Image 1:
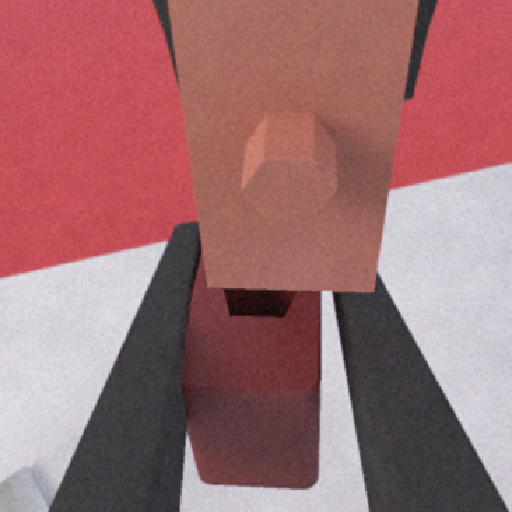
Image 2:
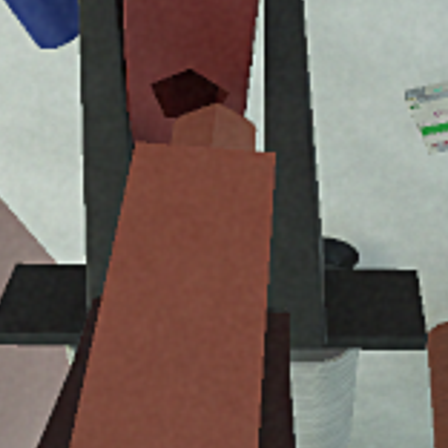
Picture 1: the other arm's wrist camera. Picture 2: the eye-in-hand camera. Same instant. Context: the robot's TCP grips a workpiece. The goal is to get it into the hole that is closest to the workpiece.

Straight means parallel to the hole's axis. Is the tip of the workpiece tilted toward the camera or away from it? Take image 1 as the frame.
away

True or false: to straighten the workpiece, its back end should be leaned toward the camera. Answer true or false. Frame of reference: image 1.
false

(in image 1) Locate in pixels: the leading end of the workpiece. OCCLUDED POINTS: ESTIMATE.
(293, 260)

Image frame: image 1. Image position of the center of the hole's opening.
(260, 287)

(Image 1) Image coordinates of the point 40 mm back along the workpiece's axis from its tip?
(295, 70)

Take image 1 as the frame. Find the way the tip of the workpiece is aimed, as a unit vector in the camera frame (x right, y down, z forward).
[0.02, 0.72, 0.69]

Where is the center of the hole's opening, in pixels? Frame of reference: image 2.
(189, 97)

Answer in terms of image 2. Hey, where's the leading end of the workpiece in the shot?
(216, 126)

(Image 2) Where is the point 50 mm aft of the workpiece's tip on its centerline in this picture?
(181, 397)

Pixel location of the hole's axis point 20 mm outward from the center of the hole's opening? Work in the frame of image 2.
(172, 176)

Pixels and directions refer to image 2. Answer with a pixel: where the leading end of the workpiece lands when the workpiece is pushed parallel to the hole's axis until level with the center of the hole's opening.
(220, 99)

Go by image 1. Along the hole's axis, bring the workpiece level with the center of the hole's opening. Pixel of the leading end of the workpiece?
(294, 287)
